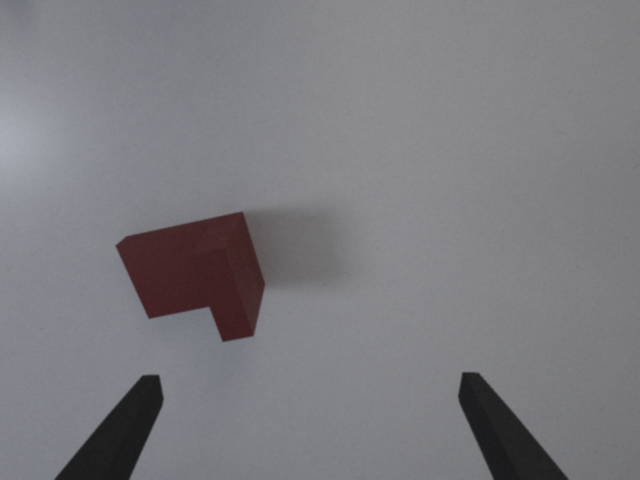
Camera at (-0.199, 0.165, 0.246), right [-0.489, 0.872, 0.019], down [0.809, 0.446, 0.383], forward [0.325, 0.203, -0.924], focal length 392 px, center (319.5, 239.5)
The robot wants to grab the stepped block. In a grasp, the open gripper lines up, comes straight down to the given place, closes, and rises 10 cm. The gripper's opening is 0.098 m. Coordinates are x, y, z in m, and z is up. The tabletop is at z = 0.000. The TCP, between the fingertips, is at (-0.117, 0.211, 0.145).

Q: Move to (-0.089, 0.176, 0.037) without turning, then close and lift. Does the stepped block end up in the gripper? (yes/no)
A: yes
